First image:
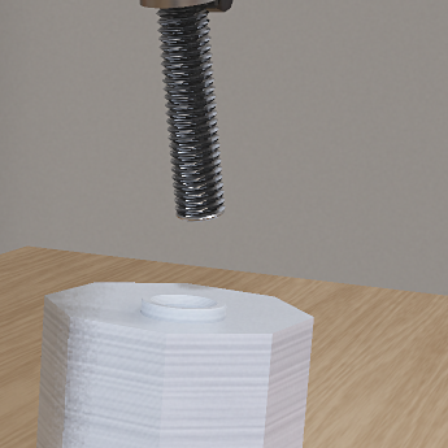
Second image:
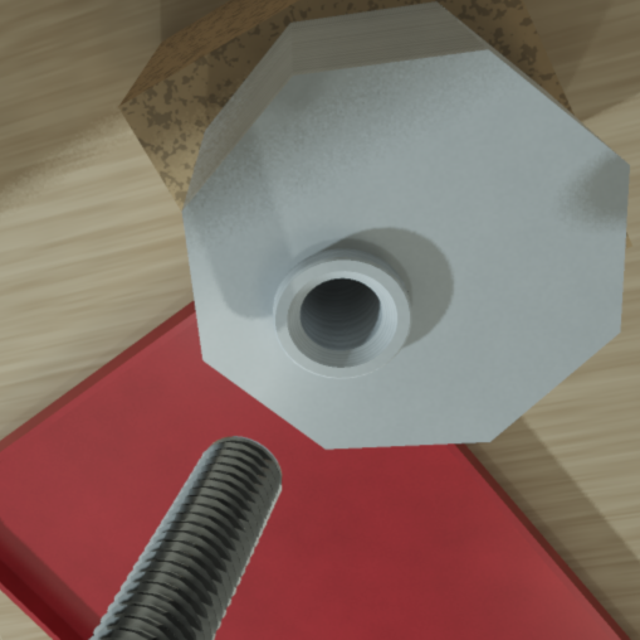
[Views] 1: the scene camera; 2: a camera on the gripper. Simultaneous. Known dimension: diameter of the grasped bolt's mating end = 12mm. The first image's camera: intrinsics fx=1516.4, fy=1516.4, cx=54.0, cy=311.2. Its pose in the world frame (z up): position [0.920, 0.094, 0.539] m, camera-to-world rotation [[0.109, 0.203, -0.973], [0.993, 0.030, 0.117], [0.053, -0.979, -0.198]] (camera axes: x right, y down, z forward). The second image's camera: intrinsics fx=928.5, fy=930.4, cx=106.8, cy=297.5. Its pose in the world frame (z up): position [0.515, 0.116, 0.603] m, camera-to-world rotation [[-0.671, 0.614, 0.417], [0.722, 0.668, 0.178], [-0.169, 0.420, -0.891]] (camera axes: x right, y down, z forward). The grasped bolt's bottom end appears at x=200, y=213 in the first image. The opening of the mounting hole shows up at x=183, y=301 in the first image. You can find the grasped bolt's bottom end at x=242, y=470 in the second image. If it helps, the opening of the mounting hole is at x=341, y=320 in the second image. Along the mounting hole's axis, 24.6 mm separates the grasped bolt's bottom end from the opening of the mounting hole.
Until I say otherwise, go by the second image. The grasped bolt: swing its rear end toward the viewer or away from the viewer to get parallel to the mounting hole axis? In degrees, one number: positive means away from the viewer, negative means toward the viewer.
+2.4
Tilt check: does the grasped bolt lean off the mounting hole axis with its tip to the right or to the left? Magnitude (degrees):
right, 14.0°
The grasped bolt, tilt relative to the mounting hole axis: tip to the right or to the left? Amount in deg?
right, 14.0°
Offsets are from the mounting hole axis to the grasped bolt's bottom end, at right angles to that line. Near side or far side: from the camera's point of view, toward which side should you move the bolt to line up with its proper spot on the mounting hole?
Near side
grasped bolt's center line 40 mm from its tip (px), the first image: x=185, y=46
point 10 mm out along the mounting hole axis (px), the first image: x=186, y=261
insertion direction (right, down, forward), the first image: [-0.05, 0.98, 0.20]
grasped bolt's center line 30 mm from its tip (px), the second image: x=168, y=610
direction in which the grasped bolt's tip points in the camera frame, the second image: [0.40, -0.38, 0.83]
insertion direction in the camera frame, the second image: [0.17, -0.42, 0.89]
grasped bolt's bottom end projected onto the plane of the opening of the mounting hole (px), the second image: x=248, y=383
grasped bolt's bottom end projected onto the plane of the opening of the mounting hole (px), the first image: x=193, y=316
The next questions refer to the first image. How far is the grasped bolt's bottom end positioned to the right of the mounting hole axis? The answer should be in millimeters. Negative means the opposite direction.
+2.5
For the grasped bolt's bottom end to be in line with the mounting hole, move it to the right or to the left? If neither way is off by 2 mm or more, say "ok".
left
